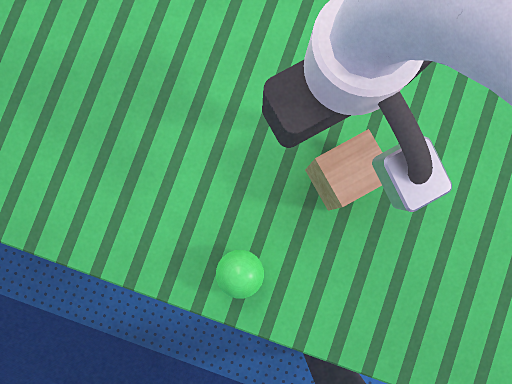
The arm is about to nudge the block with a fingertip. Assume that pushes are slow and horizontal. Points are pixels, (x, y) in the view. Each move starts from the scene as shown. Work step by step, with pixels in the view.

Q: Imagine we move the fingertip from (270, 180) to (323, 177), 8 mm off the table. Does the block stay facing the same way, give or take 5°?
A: Center of mass: (346, 173)
The line of the push goes through the center of mass.
That leaves almost no lever to turn it.
Answer: Yes.

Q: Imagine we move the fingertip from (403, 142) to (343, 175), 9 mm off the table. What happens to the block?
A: Center of mass: (346, 173)
The line of the push goes through the center of mass.
That leaves almost no lever to turn it.
Answer: It slides along with almost no turn.

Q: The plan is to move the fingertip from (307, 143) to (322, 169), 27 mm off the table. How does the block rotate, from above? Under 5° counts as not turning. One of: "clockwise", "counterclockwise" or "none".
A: Center of mass: (346, 173)
Looking along the push, its line passes 17 mm right of the center of mass.
Pushing on the right turns it counterclockwise.
Answer: counterclockwise
